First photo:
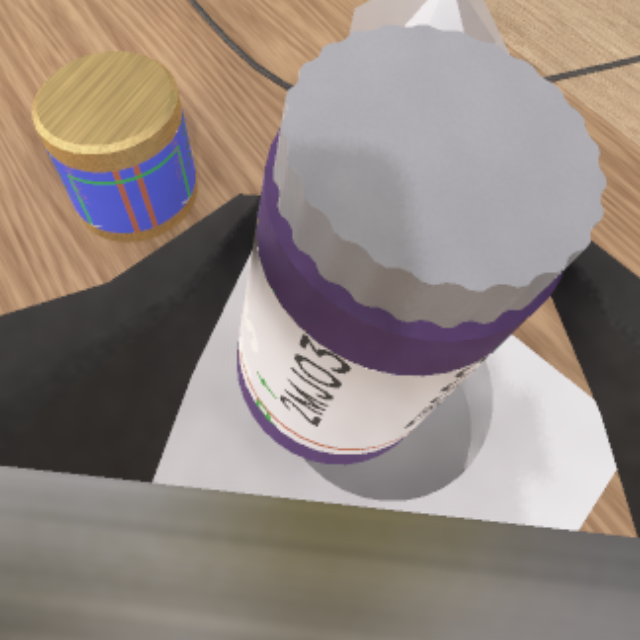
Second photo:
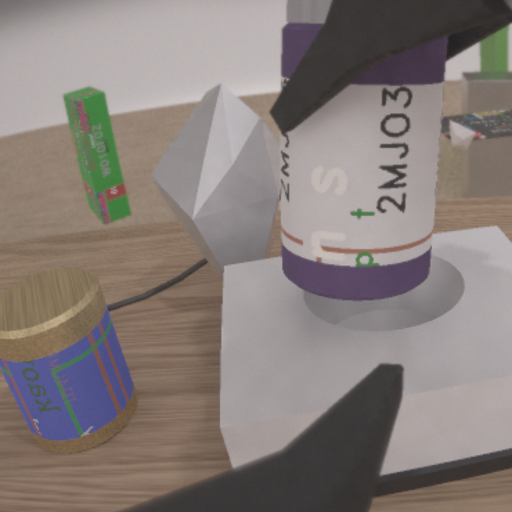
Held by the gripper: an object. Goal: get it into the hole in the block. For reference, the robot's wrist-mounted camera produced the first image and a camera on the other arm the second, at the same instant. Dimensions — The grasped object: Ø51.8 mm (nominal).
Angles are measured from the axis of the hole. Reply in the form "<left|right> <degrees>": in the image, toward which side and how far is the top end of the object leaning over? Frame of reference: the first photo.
right 8
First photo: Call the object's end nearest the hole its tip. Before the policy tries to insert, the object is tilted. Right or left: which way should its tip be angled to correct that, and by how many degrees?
Right, 8 degrees
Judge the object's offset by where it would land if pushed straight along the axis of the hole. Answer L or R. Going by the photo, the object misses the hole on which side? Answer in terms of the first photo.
L
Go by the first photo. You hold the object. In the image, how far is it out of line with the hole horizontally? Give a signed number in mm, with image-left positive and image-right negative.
+14.8 mm
